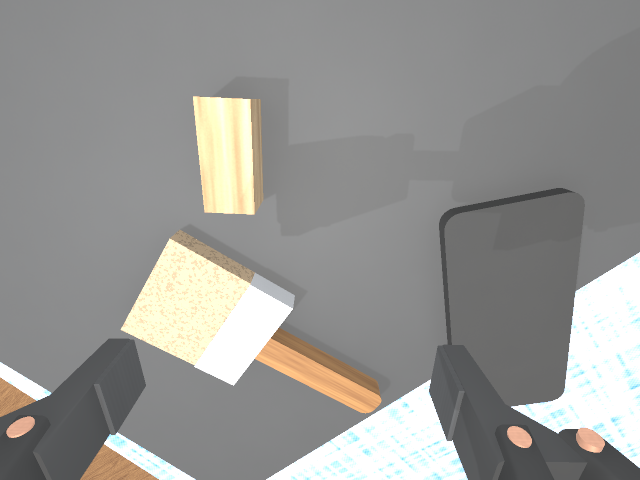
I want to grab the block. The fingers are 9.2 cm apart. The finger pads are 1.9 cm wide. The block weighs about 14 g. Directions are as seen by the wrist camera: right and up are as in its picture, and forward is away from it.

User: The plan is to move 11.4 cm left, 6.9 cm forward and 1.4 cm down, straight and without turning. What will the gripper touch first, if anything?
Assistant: Nothing

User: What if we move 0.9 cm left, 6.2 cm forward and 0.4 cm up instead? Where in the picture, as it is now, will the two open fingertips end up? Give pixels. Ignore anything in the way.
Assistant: (189, 308) and (372, 311)
